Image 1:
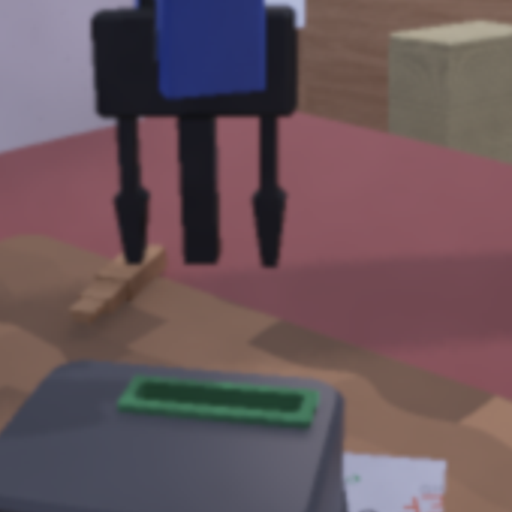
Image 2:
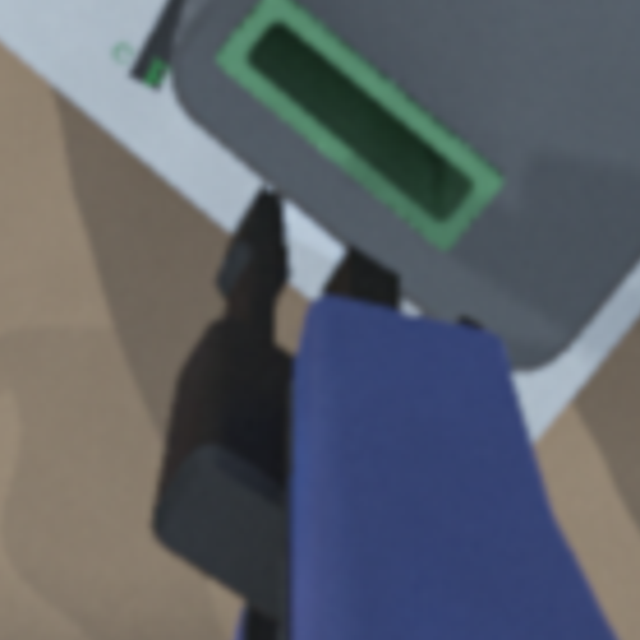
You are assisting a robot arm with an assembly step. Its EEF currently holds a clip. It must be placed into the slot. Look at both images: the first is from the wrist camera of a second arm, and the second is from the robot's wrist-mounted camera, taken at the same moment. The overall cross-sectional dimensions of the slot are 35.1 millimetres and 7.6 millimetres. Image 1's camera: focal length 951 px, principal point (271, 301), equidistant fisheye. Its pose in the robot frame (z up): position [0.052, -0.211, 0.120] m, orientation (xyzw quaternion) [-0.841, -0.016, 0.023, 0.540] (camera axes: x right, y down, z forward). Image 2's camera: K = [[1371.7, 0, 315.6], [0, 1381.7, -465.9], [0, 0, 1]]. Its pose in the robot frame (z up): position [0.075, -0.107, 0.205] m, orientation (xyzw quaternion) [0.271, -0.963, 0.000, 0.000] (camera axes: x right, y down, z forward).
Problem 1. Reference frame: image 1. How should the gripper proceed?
Roll the clip 7° clockwise, as seen from its back end. Move the clip 2 mm to the right and 6 mm nearer to the camera. Then push it straight in.
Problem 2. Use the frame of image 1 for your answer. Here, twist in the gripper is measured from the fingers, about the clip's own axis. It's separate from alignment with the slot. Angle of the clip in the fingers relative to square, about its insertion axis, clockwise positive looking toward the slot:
+20°
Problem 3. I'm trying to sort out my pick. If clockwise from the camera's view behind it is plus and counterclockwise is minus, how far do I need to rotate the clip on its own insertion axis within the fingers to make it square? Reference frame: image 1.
-20°
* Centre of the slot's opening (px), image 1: (217, 396)
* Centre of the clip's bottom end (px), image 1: (202, 260)
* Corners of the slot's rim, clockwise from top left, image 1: (142, 380), (305, 394), (299, 413), (131, 398)
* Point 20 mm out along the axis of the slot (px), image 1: (213, 308)
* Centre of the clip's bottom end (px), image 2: (360, 279)
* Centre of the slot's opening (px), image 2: (359, 121)
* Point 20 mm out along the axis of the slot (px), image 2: (365, 193)
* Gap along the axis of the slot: 28 mm
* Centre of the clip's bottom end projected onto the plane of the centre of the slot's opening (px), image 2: (353, 165)
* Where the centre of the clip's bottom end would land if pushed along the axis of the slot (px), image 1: (209, 383)
